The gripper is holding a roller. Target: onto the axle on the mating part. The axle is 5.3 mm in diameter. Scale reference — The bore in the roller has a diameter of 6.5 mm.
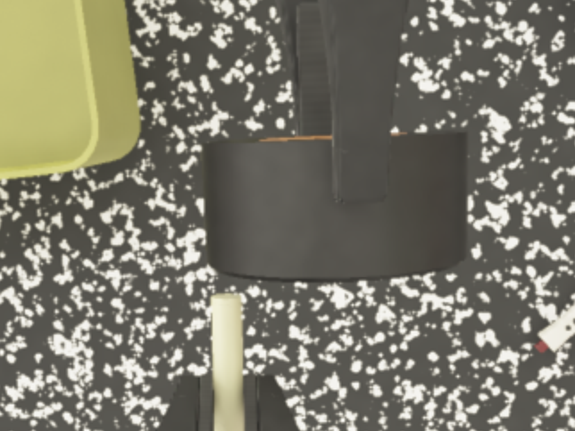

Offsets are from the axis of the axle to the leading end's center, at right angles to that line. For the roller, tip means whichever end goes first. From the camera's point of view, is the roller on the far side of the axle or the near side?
The near side

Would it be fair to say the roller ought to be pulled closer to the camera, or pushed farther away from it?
pushed

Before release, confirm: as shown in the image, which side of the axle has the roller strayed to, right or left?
Right

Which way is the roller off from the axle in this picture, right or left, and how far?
Right, 18.5 mm

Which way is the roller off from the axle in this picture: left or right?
right
